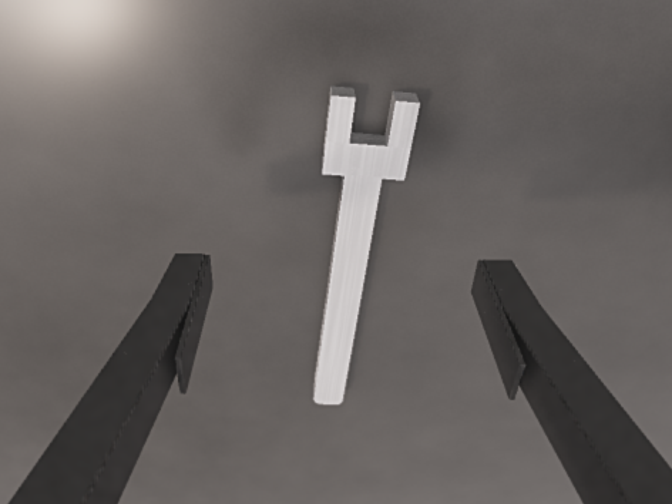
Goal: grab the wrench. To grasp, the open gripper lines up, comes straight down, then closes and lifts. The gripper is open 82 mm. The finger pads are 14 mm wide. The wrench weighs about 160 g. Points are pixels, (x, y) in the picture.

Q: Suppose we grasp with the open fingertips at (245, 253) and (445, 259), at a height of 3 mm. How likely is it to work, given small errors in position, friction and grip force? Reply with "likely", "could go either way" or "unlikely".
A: likely
